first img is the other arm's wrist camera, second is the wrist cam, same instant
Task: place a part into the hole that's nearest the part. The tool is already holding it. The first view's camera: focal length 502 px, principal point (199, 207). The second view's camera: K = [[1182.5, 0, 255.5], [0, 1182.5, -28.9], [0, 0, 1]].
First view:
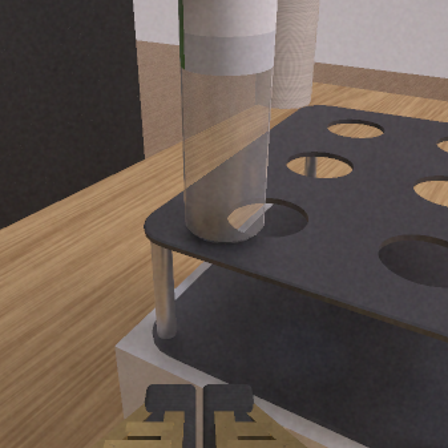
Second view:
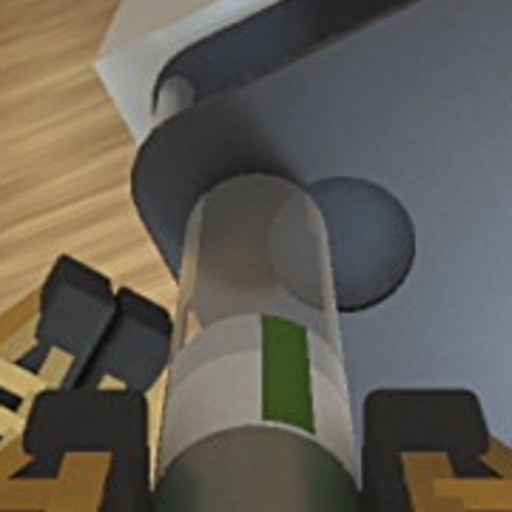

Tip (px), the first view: (224, 224)
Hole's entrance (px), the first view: (267, 216)
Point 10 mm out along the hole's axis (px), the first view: (269, 177)
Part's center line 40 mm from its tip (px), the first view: (226, 40)
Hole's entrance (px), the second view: (342, 245)
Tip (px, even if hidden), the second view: (255, 236)
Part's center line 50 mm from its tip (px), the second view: (255, 493)
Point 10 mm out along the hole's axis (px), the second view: (348, 282)
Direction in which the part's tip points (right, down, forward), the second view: [0.00, -0.22, 0.98]
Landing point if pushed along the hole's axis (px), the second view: (255, 234)
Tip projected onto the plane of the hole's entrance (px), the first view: (224, 226)
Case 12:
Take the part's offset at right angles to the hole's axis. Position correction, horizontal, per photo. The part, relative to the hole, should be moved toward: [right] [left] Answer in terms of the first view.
Right
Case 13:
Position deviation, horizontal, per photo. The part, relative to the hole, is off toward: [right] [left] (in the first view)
Left
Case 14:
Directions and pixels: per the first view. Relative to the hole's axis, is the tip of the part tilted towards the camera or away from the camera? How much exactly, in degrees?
Away, 1°
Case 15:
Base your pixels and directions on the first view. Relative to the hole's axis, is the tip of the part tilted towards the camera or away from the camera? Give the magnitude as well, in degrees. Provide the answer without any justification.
Away, 1°
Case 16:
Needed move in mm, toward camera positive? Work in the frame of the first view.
-5 mm
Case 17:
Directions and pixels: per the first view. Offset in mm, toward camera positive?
5 mm
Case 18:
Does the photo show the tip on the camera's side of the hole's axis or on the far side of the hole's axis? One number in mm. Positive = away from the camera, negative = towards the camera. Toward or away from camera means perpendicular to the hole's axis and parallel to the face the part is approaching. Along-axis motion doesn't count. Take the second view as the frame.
-3
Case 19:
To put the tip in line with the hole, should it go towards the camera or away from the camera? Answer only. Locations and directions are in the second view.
Away
